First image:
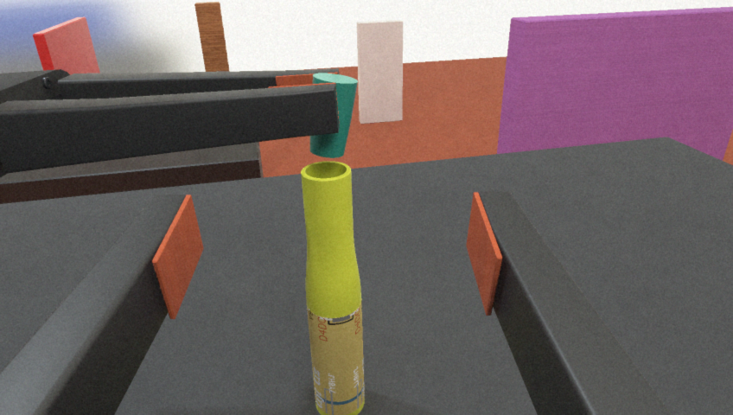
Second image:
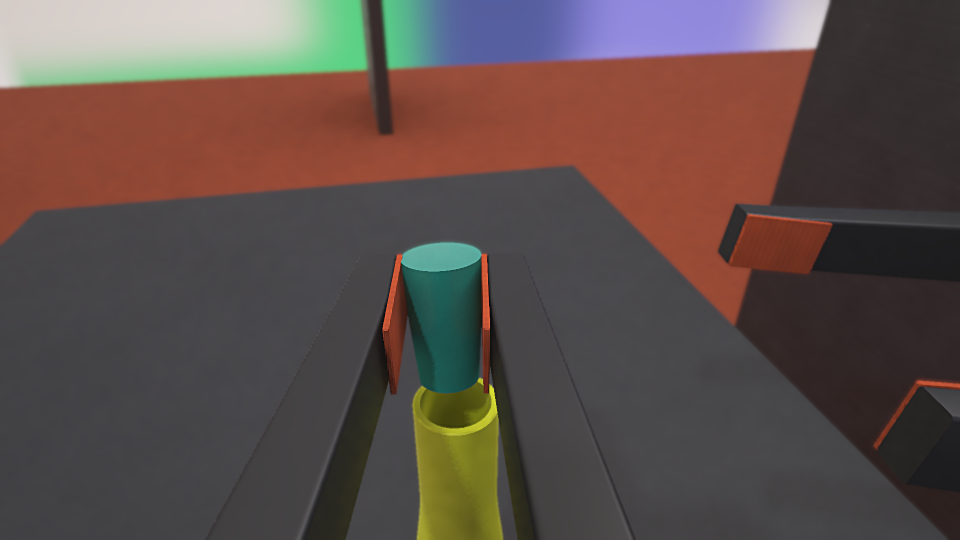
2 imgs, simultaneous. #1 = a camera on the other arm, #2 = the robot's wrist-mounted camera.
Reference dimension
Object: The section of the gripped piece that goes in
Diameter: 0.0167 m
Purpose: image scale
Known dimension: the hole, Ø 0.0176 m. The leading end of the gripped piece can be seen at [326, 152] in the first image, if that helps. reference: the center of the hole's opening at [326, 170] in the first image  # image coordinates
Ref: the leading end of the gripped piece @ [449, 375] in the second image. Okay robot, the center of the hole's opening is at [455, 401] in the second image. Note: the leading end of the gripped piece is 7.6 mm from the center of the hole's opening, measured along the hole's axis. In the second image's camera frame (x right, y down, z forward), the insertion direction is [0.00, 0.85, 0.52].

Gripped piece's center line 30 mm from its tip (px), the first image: [335, 79]
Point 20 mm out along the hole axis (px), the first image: [323, 124]
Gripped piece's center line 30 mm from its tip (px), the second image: [441, 258]
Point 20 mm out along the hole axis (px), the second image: [453, 336]
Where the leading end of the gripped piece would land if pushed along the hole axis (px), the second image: [450, 399]
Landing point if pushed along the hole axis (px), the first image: [327, 168]
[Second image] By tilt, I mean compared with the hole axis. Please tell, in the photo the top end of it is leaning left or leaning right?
left
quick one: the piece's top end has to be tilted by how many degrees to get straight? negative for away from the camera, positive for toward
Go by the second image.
+9°
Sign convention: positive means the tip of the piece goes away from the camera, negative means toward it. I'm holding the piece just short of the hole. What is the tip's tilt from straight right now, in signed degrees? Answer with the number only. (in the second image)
-9
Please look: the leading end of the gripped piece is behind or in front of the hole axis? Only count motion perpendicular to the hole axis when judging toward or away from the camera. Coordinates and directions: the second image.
Behind
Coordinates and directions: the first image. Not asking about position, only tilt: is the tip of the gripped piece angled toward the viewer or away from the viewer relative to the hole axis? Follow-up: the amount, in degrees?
Toward, 1°
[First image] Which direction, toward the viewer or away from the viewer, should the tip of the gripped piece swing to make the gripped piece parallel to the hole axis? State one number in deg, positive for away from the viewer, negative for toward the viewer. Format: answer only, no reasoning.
+1
